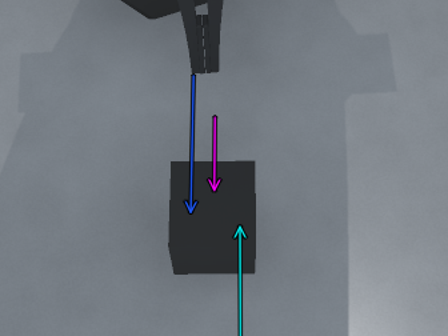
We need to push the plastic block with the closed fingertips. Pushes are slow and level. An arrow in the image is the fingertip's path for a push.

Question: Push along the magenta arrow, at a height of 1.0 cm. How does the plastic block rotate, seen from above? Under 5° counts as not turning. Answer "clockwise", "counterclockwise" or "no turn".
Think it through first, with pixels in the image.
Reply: The push goes from (214, 116) to (214, 190).
In the image, it goes mostly down.
The center of mass is at (213, 218).
The push's line passes through the center of mass.
Pushing down, through the center of mass, slides it with almost no turn.
Answer: no turn
